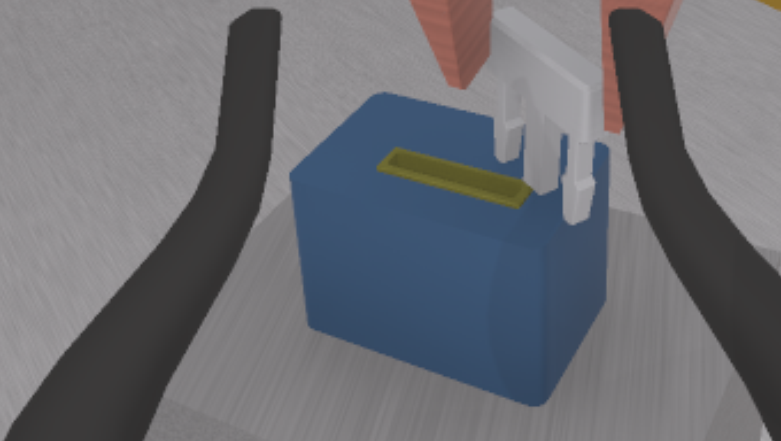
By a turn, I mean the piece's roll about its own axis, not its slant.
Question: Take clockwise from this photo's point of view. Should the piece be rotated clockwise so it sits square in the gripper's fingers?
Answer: no

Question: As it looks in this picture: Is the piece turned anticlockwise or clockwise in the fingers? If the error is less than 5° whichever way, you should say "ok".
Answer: clockwise

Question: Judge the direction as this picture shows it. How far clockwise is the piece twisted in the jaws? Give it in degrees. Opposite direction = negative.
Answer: 30

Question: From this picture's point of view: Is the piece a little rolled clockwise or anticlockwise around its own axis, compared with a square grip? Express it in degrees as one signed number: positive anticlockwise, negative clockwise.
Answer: -30
